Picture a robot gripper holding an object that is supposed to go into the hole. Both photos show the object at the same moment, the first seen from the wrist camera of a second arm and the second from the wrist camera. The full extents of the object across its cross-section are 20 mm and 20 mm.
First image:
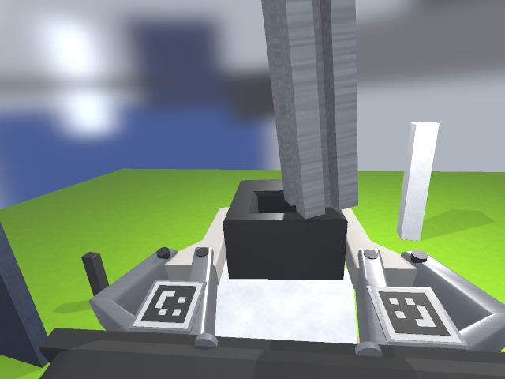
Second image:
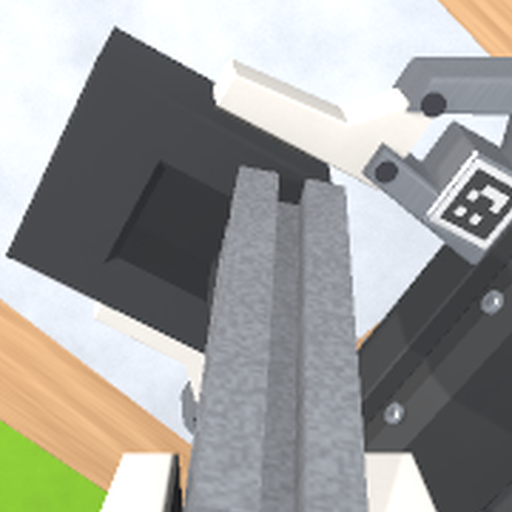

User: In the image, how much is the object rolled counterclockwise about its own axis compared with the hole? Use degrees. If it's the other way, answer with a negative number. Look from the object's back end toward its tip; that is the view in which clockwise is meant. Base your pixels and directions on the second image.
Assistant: +18.5
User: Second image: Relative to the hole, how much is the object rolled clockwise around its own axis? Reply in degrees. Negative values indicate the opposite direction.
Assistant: -18.5
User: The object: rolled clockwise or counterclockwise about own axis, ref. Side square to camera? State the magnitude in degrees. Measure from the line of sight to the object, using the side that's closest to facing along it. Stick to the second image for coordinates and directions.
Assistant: Clockwise, 10.6°
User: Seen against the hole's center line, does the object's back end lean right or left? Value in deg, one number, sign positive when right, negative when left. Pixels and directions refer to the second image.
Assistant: -2.4
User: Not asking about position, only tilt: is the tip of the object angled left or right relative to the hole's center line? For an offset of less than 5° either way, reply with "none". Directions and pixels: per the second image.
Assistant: none
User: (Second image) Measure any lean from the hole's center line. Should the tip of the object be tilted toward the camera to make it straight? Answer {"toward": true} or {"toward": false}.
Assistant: {"toward": false}
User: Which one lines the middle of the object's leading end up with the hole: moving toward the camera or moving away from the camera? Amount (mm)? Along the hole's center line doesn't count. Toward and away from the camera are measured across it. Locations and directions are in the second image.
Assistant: Away, 6.7 mm
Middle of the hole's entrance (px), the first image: [279, 200]
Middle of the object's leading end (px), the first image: [318, 202]
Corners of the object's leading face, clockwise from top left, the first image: [284, 199], [329, 189], [358, 205], [305, 218]
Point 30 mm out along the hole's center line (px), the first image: [278, 130]
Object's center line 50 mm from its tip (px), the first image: [308, 56]
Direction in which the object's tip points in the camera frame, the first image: [0.15, 0.93, 0.33]
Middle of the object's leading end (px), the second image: [280, 223]
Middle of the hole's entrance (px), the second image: [186, 242]
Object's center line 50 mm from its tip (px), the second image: [272, 380]
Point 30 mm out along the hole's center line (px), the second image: [176, 314]
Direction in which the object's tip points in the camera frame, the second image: [0.14, -0.62, 0.77]
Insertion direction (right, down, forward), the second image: [0.10, -0.56, 0.82]
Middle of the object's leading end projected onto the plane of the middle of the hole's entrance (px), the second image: [279, 214]
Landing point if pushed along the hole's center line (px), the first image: [318, 212]
